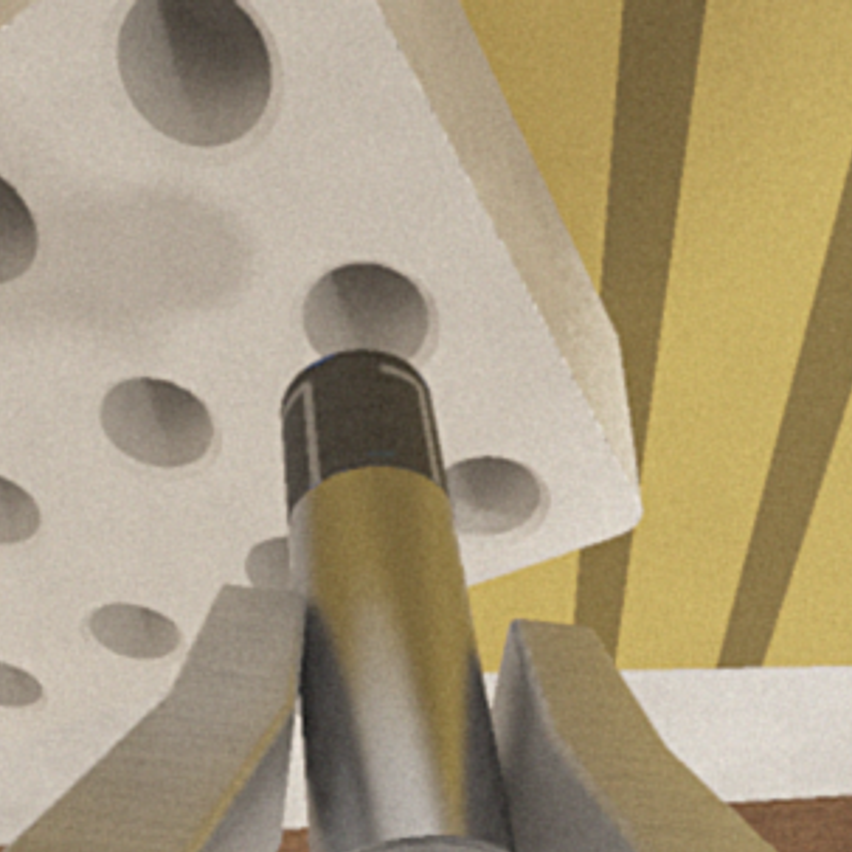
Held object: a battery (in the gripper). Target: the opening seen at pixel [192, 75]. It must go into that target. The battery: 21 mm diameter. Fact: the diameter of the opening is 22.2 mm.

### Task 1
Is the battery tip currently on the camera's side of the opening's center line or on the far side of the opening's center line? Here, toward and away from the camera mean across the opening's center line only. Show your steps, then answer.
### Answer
Leading end at (356, 410), opening at (192, 75)
Gap along the axis ≈ 40.8 mm
Pushed straight in, it lands at (371, 244)
Its miss has a component of 116.0 px away from the camera
Scale that way ≈ 6.43 px/mm
Offset = 116.0 / 6.43 = 18.0 mm
Final answer: Far side

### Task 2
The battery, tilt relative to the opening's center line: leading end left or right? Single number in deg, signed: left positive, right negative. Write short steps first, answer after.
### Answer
Leading end at (356, 410)
50 mm back along its center line: (394, 716)
If it were straight, that would be at (328, 708)
The difference has a component of 67.5 px right
At about 8.94 px/mm, that's 67.5 / 8.94 = 7.6 mm
Its back end leans asin(7.6 / 50) = 9° that way, so its leading end points left
Final answer: 9

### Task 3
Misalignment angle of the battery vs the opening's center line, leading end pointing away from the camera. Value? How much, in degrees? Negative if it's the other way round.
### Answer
0
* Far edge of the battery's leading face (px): (339, 465)
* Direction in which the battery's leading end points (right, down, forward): [-0.08, -0.83, 0.55]
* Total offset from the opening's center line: 35.8 mm
